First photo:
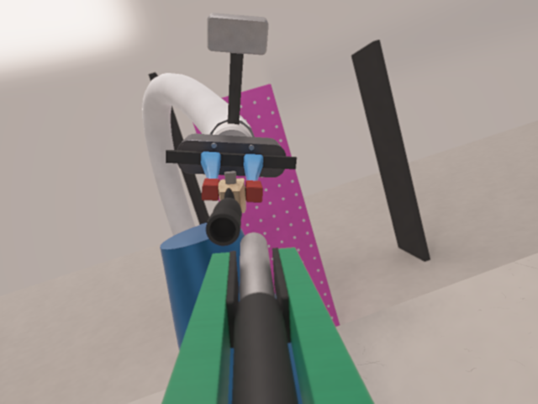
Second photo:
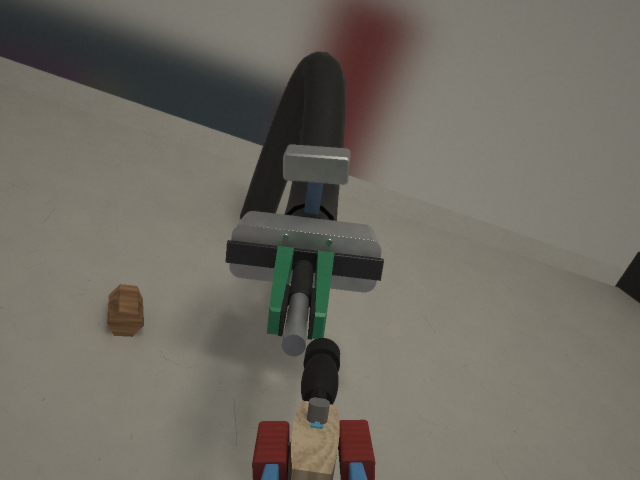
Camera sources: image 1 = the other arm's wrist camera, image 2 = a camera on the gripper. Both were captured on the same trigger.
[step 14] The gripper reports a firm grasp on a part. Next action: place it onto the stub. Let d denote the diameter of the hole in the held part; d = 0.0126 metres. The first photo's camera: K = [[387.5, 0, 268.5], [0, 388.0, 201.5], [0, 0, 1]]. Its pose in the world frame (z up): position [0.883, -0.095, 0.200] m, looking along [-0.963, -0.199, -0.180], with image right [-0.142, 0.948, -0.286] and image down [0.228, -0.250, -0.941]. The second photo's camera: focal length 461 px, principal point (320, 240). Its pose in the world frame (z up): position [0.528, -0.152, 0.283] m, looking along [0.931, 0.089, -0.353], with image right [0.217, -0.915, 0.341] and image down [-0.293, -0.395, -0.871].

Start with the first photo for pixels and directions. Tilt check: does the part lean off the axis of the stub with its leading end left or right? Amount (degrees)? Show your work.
Leading end at (222, 230)
50 mm back along its center line: (231, 201)
If it were straight, that would be at (226, 201)
The difference has a component of 4.1 px right
At about 1.69 px/mm, that's 4.1 / 1.69 = 2.4 mm
Its rear end leans asin(2.4 / 50) = 3° that way, so its leading end points left
=> Left, 3°
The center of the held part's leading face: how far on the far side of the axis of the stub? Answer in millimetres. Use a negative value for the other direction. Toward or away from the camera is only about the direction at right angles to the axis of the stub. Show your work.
The first photo: leading end at (222, 230), stub at (253, 245)
The second photo: leading end at (322, 353), stub at (293, 345)
Let g be the gap along the axis, d the offset away from the first photo's camera, and s the offset to the right in the first photo
s ≈ -14.3 mm
In the first photo it looks 8.2 mm out along the axis: 0.38 g - 0.92 d - 0.1 s = 8.2
In the second photo it looks 1.8 mm out along the axis: 0.48 g + 0.87 d + 0.1 s = 1.8
Solving: g = 11.5 mm, d = -2.6 mm
=> -2.6
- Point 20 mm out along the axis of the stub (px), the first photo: (252, 229)
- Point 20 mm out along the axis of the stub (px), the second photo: (290, 367)
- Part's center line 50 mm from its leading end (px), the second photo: (315, 423)
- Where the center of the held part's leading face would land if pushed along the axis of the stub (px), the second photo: (322, 341)
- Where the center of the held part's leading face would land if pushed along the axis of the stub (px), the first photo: (221, 239)
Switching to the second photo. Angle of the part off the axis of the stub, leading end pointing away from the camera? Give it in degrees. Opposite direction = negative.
0
